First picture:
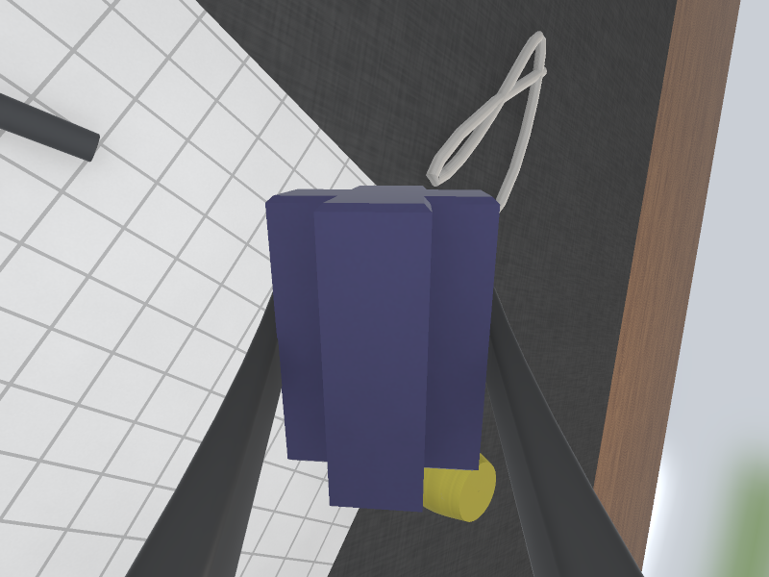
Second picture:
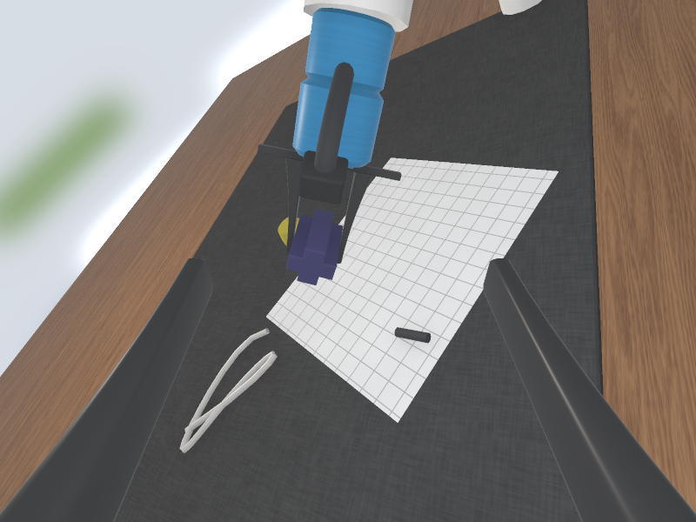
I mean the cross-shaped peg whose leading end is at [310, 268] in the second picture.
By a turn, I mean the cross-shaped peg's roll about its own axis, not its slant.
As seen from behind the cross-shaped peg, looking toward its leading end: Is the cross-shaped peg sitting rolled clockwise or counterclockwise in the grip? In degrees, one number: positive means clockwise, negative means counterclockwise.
-5
